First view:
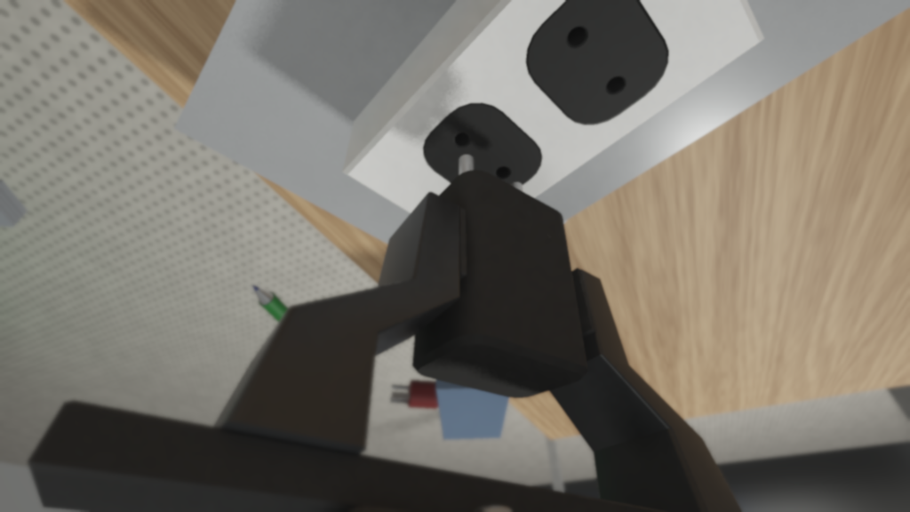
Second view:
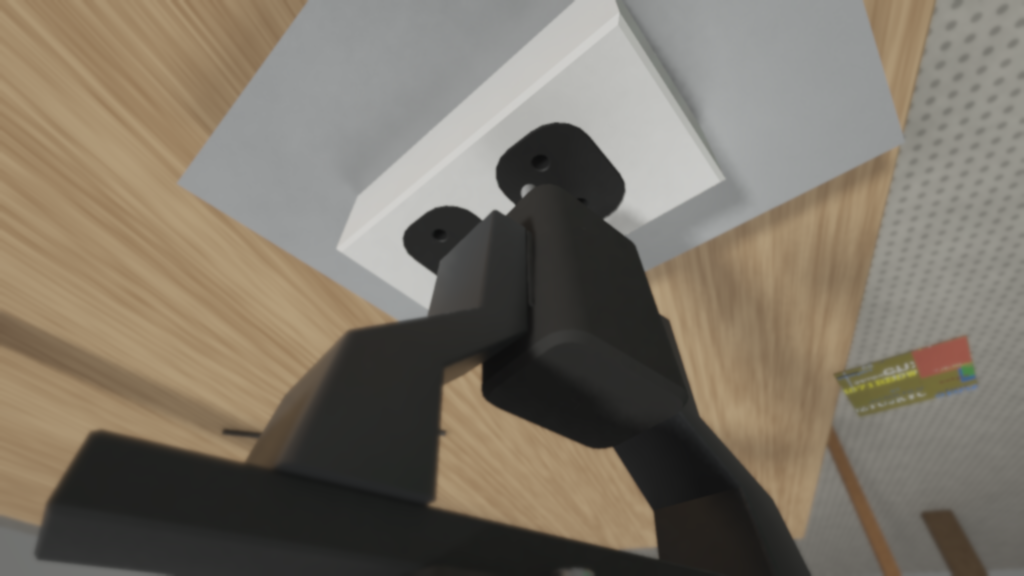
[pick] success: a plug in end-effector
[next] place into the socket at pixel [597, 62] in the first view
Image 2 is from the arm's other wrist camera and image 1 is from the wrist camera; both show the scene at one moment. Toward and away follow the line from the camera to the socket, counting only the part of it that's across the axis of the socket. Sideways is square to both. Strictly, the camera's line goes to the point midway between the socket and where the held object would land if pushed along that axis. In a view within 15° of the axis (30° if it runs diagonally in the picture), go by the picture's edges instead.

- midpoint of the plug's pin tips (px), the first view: (491, 173)
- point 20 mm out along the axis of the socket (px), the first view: (617, 103)
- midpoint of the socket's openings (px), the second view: (460, 252)
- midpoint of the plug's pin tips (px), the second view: (555, 209)
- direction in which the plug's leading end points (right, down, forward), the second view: [-0.02, -0.69, 0.73]
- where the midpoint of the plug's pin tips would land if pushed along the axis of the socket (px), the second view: (554, 188)
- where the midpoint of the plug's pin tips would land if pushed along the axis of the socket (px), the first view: (489, 153)

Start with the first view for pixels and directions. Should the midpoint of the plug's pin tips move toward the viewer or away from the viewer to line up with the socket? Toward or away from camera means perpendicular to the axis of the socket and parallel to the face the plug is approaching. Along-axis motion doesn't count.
toward

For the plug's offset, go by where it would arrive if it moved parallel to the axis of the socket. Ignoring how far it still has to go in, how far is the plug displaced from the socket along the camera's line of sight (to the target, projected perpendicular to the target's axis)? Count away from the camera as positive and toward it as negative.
+16.5 mm

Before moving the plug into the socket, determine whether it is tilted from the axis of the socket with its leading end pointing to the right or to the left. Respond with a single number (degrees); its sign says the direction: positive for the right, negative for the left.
4

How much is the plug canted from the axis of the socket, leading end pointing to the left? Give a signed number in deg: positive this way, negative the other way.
-4

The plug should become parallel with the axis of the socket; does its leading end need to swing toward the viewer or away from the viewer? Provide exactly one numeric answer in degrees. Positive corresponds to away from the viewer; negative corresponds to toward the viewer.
3

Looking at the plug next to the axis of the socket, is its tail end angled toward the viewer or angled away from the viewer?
away

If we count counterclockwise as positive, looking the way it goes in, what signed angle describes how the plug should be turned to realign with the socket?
-9°
